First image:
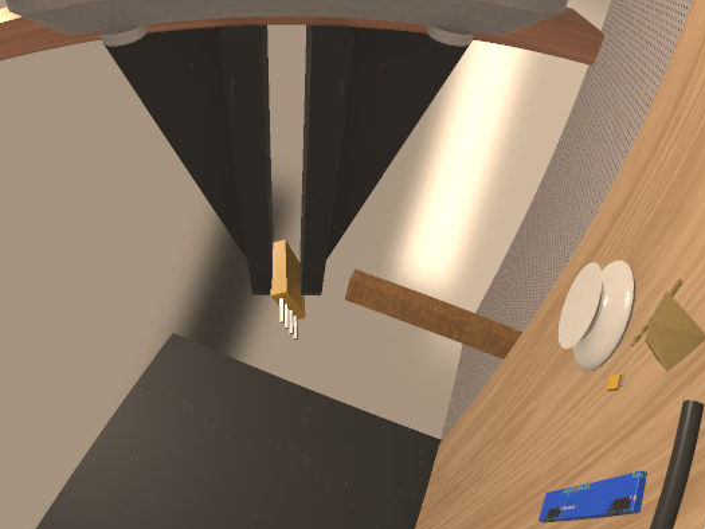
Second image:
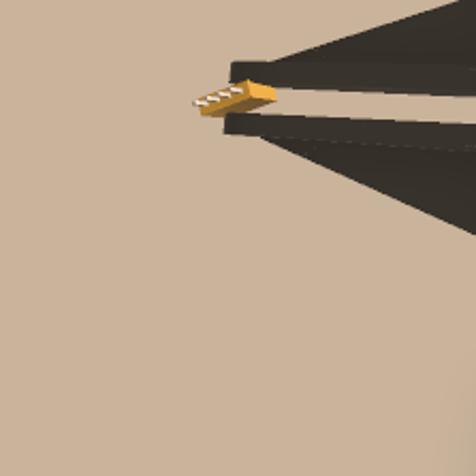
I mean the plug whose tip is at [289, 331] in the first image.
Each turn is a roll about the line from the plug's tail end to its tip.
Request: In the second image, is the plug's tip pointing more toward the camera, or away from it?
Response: Toward
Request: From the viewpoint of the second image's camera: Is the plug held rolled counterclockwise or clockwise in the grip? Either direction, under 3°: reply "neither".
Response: Counterclockwise
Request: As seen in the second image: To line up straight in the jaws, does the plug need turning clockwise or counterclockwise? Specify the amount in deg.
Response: Clockwise, 21.8°
